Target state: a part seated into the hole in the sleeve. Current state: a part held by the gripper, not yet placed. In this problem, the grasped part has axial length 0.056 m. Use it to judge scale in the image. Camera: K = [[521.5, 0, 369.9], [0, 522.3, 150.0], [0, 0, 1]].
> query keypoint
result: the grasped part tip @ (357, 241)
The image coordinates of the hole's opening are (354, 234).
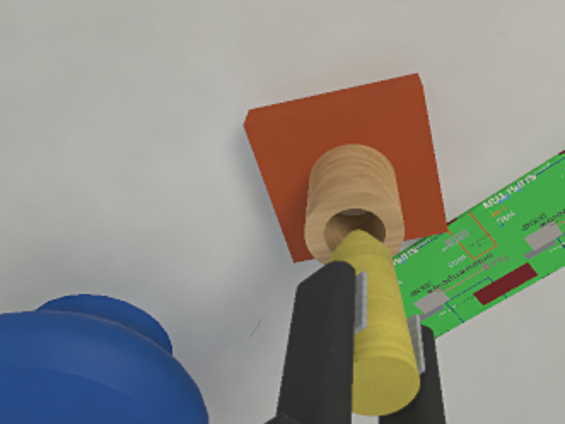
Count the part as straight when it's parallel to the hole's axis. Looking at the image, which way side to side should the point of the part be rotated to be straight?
Right
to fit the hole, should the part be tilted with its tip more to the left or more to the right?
right
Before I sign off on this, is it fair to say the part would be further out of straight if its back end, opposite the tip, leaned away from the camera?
No
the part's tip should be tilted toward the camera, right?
yes
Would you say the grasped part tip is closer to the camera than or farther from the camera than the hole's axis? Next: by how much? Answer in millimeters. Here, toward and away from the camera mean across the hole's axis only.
1 mm closer
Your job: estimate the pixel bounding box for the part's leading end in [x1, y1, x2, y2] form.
[344, 230, 370, 251]
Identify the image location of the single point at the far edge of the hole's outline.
(355, 258)
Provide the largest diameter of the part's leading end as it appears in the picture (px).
26
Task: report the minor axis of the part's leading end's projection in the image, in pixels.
21
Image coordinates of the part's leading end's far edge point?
(358, 251)
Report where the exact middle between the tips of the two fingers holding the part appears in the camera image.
(367, 309)
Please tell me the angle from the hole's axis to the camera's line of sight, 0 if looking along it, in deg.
38
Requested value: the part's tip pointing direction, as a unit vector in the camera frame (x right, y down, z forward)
[-0.10, -0.44, 0.89]
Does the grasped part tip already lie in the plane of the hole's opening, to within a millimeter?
no
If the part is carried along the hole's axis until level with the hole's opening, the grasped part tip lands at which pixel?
(357, 232)
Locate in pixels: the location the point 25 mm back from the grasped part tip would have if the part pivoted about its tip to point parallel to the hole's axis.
(360, 296)
